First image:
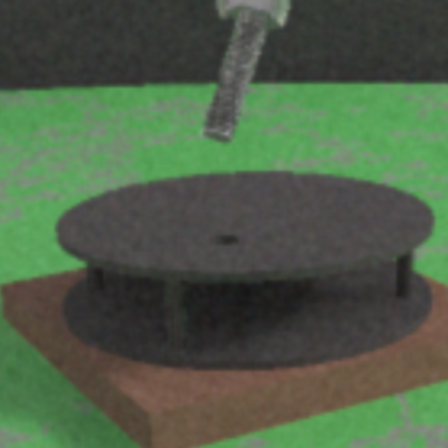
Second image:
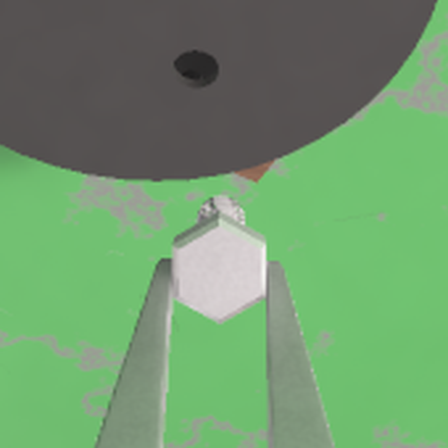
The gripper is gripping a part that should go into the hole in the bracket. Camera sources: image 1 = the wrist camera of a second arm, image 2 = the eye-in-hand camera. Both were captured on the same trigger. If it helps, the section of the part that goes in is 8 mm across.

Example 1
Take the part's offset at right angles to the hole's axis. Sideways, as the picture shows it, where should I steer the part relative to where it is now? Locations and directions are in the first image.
Further right

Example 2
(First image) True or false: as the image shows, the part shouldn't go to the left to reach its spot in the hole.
True

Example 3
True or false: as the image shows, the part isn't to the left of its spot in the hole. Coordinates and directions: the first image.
False

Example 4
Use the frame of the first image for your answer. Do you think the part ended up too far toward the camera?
Yes

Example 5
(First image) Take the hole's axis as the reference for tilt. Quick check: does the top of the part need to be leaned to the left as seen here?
Yes.

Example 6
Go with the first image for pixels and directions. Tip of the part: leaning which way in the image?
Left

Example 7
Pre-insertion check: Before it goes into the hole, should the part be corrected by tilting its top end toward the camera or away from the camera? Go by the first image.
Its top end should be tilted 29° toward the camera.
